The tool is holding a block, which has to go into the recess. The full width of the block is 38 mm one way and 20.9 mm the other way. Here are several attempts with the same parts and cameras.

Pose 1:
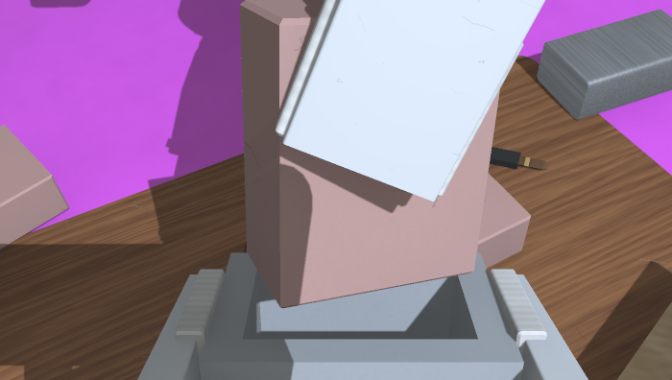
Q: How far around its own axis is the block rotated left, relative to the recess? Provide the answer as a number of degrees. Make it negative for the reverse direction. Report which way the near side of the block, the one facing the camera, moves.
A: -22

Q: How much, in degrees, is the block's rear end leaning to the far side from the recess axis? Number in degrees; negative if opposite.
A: 1

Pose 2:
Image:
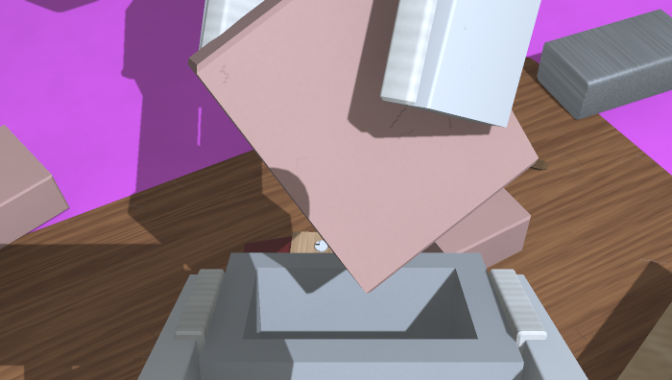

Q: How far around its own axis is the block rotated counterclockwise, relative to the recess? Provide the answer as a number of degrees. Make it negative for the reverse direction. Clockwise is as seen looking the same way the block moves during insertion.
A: 18

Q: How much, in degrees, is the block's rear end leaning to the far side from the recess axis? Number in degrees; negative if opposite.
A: -5

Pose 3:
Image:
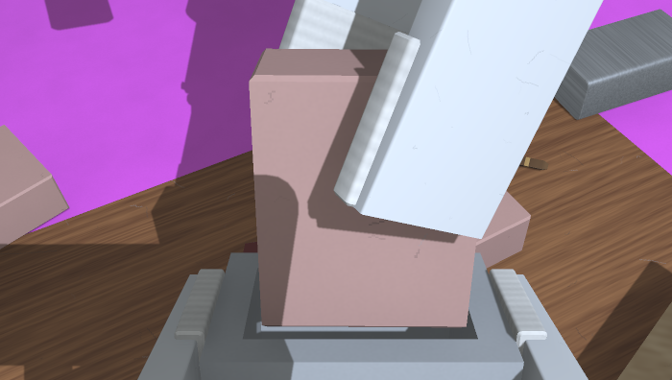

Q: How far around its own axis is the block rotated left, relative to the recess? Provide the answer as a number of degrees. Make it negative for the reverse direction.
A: 0

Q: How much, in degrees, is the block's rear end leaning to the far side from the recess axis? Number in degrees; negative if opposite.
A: 0

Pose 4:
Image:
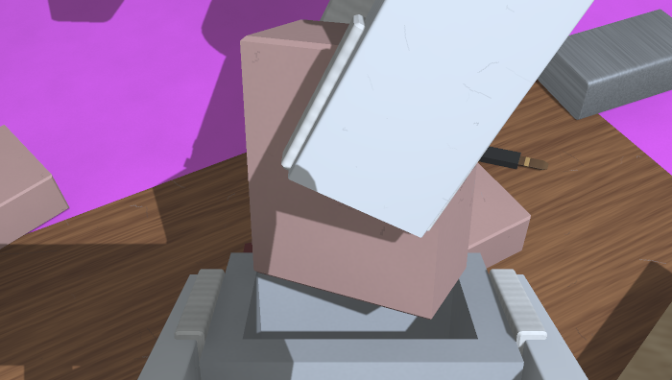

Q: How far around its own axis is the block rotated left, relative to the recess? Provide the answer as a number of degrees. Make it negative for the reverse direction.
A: 27

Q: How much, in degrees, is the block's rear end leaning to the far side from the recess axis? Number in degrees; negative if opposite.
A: 0

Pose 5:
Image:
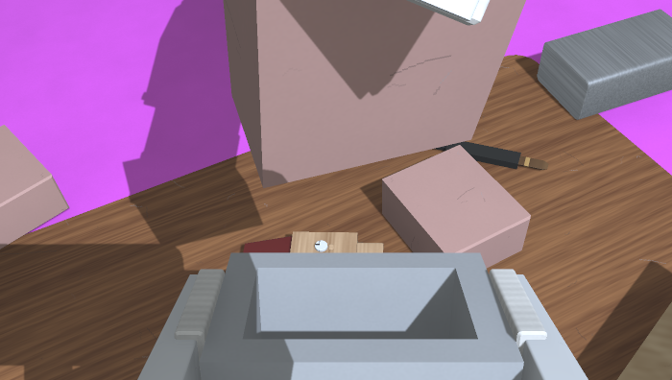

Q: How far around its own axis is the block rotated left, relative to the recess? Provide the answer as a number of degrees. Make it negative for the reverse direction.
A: -20

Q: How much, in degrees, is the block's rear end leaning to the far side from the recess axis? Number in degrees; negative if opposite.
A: -32

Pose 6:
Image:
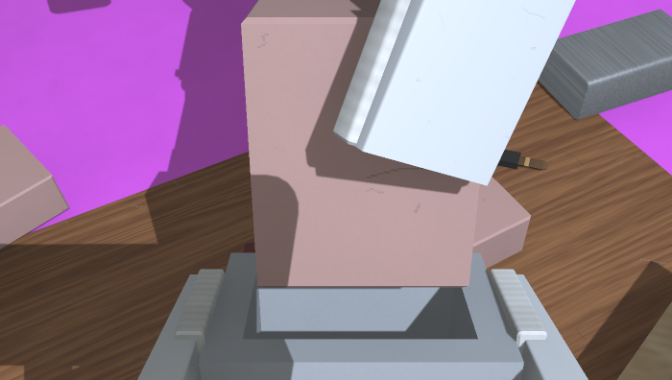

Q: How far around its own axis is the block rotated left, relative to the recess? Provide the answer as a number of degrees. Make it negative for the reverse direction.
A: 0

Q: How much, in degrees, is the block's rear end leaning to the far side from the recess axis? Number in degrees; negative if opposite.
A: 0

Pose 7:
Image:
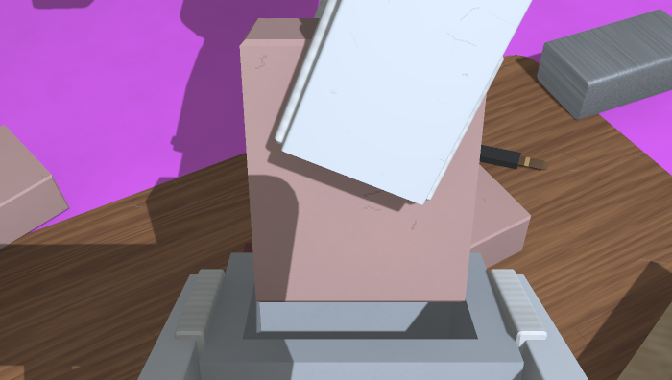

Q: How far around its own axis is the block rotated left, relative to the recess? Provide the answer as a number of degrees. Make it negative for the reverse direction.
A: 0

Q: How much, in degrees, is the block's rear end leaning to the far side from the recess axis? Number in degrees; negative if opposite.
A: 0

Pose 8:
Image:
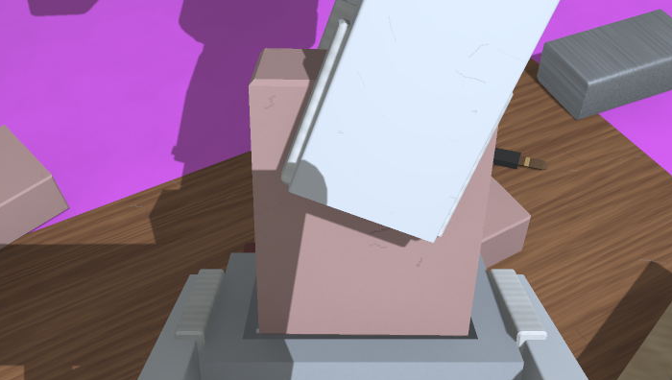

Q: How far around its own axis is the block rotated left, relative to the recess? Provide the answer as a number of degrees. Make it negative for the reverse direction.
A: -1

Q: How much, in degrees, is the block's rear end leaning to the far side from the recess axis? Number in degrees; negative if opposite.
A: -2
